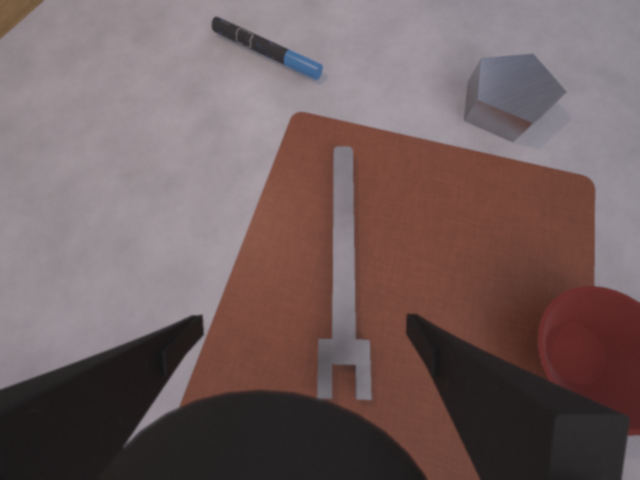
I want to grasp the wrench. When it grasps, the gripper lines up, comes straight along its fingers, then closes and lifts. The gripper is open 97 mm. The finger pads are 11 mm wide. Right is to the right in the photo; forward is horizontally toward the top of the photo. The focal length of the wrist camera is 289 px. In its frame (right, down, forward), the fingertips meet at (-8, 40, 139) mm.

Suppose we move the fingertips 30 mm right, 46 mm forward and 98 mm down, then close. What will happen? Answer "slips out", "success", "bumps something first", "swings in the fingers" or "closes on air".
success

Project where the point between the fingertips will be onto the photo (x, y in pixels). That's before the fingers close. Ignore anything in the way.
(348, 270)

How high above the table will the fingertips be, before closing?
8 mm
